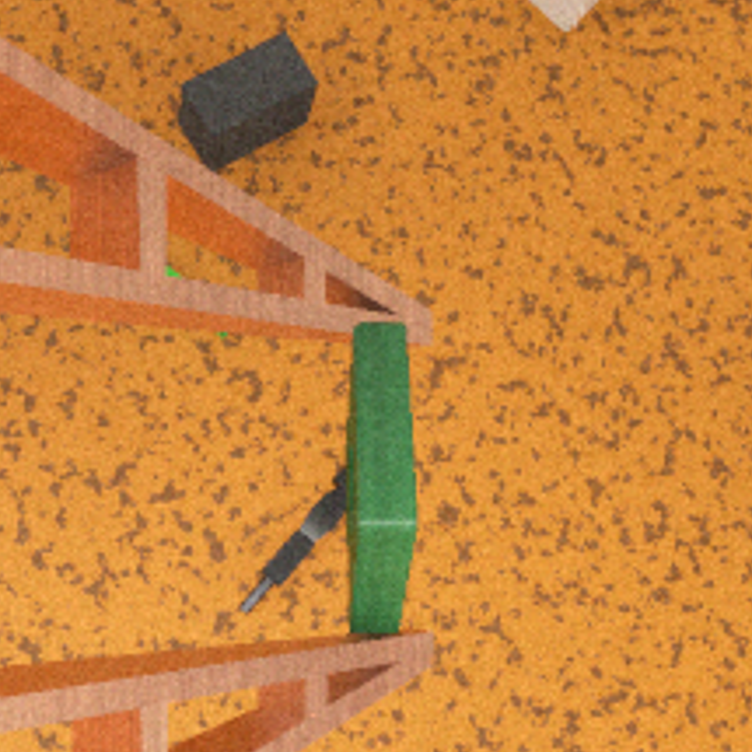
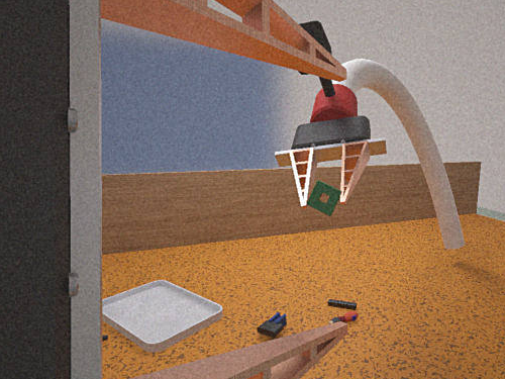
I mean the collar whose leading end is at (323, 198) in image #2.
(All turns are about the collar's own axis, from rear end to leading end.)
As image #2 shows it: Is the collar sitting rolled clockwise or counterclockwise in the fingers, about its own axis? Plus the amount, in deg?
32° clockwise
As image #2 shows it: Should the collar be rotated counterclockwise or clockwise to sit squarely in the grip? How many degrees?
32° counterclockwise
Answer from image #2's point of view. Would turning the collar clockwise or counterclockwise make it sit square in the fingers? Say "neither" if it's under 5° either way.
counterclockwise
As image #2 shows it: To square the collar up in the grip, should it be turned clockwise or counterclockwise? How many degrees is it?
32° counterclockwise
